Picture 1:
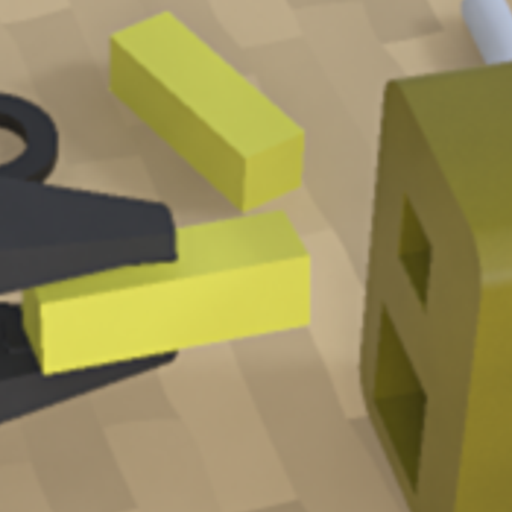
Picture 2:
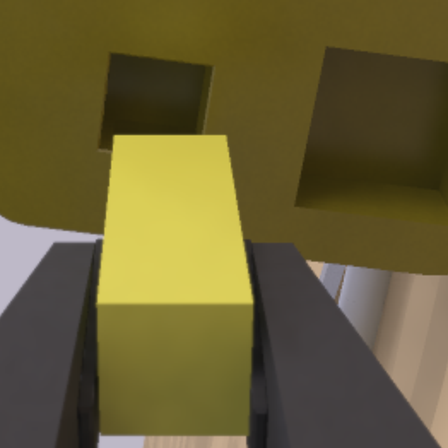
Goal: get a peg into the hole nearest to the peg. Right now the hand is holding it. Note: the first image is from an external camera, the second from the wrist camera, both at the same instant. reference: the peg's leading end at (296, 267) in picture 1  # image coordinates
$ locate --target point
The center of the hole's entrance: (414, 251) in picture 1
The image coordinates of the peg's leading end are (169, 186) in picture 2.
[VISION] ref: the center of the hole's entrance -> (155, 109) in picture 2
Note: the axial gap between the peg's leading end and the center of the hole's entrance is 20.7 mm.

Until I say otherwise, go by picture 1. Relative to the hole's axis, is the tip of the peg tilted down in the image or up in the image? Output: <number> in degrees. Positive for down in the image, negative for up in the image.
-1.1
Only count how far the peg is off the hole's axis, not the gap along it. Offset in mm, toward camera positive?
-4.6 mm
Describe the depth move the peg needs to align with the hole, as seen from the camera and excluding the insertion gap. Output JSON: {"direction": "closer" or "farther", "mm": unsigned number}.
{"direction": "closer", "mm": 4.6}
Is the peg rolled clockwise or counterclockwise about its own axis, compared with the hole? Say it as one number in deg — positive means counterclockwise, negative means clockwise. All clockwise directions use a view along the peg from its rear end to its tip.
7.7
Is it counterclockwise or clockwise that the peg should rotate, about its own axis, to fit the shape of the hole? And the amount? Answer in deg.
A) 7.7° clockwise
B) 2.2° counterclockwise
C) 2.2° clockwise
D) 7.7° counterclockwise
A
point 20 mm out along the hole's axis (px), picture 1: (306, 268)
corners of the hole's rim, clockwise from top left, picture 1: (404, 190), (431, 247), (424, 312), (397, 254)
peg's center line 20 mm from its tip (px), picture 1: (189, 286)
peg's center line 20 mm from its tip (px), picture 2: (171, 247)
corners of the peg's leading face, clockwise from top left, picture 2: (114, 135), (225, 134), (223, 236), (116, 236)
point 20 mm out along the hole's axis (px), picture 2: (153, 157)
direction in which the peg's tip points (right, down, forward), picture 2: [0.01, -0.38, 0.92]
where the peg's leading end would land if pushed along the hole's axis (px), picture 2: (169, 133)
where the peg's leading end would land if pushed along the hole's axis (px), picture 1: (406, 249)
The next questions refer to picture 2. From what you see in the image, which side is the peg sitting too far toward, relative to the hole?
The right
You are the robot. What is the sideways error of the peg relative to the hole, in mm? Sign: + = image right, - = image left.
+2.3 mm
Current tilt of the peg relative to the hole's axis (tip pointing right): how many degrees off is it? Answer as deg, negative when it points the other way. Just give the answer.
-0.4
